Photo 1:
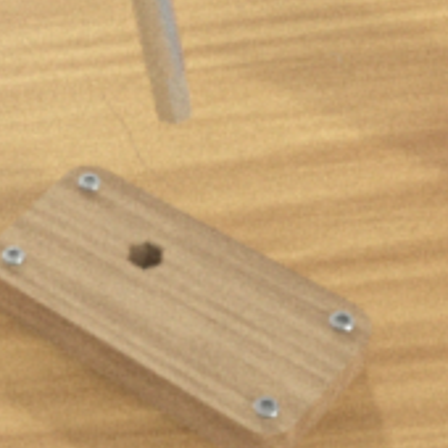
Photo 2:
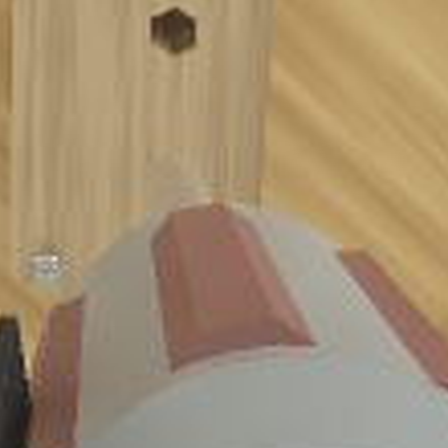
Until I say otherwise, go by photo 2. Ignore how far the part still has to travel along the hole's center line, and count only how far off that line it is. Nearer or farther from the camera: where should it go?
nearer

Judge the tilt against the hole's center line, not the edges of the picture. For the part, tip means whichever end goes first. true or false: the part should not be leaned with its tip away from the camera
true

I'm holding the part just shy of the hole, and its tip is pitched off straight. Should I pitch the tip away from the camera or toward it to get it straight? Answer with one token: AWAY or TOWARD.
TOWARD

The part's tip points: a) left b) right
a
